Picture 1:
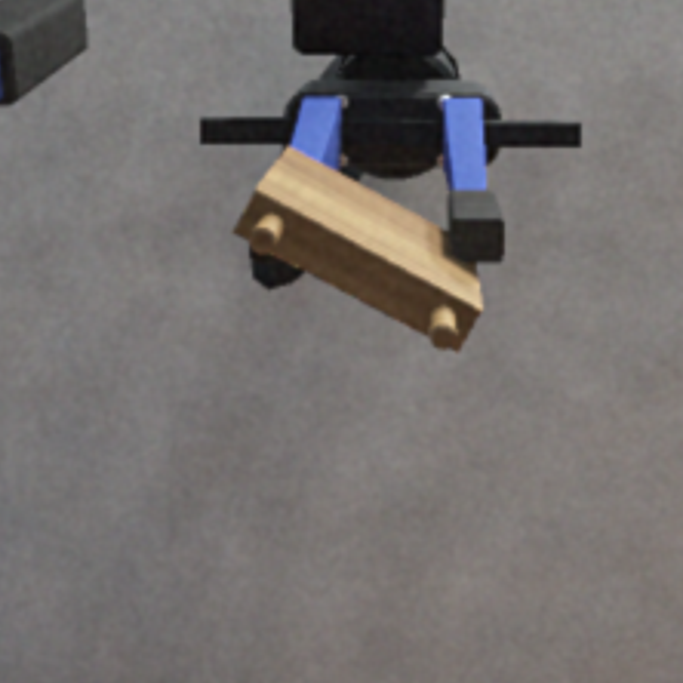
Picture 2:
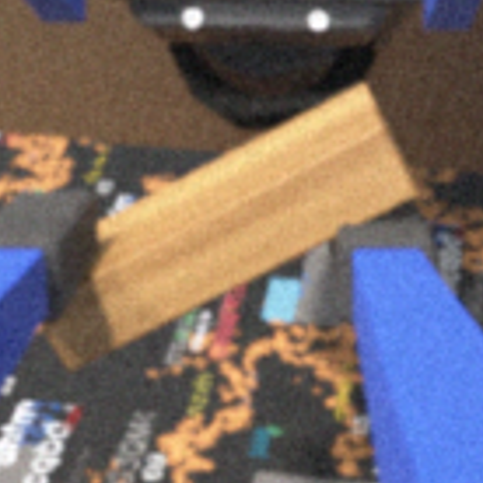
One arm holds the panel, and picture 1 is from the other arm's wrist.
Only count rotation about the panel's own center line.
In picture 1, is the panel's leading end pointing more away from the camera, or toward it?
toward
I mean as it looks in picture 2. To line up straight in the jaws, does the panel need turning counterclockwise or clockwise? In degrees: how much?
clockwise, 28 deg
